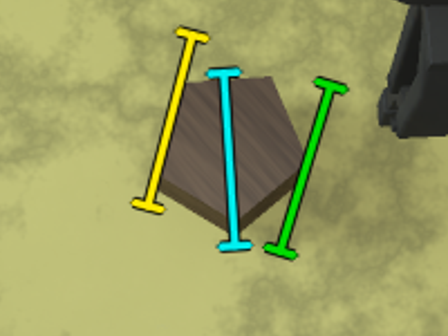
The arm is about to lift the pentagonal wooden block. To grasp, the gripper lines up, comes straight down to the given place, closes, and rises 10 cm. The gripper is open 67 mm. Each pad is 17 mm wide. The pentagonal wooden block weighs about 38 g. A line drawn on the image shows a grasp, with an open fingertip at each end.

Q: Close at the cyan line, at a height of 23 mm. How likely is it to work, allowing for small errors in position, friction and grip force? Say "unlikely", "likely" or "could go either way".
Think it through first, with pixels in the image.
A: Open fingertips: (223, 73) and (235, 245)
Way in: clear.
The fingers overlap it by 6 mm from their tips.
Width at the pads: 53 mm
Once gripped, the pads press on it head-on.
Weight: about 38 g
Center of mass: (229, 152), 2 mm horizontally from the middle of where it's gripped
The pads can hold that.
Answer: likely
